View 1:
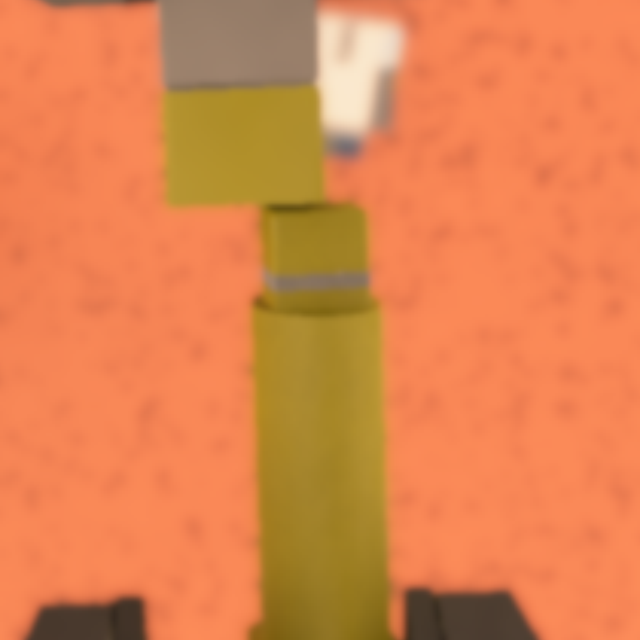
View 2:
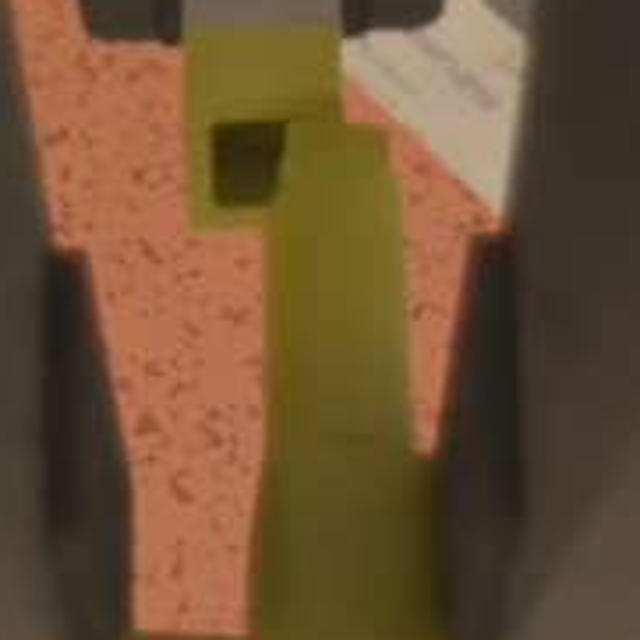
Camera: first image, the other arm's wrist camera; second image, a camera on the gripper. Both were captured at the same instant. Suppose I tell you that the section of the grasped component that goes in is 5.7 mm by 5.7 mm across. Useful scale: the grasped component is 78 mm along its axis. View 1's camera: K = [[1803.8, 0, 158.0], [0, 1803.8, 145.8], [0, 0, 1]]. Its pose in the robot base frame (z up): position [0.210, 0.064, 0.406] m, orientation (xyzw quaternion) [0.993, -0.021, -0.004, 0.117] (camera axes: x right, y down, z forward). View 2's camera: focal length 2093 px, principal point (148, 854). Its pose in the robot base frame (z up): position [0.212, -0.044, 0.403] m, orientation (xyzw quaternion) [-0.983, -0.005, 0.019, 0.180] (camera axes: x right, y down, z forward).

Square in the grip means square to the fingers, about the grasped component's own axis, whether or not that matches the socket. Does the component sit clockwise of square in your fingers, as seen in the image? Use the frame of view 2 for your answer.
Yes
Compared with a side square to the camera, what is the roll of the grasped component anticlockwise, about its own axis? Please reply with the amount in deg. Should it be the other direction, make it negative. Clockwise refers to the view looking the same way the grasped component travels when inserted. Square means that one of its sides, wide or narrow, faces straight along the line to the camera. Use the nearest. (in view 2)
-9
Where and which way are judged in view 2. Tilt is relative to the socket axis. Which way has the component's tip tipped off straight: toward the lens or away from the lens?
Toward the lens, by 4°.
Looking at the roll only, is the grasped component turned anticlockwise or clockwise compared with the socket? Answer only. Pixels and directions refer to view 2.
clockwise
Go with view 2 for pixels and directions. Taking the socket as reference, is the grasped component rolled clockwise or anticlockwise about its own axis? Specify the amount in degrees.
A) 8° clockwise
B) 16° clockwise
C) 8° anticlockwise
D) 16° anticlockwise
A
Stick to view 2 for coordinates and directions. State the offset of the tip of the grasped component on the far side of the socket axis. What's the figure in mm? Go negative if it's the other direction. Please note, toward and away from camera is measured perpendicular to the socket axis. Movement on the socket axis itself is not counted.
-0.3
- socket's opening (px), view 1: (245, 203)
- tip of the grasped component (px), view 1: (312, 206)
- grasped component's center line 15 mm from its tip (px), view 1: (320, 457)
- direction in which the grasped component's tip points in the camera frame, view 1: [-0.04, -1.00, -0.06]
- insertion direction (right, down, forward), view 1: [-0.04, -1.00, 0.00]
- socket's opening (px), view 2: (263, 164)
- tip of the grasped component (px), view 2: (331, 159)
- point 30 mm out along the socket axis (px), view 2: (267, 548)
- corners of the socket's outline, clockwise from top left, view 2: (208, 121), (316, 117), (316, 205), (213, 209)
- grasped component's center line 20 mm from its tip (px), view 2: (337, 421)
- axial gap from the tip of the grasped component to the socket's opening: 0.3 mm
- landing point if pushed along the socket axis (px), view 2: (331, 156)
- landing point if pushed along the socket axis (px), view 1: (312, 200)
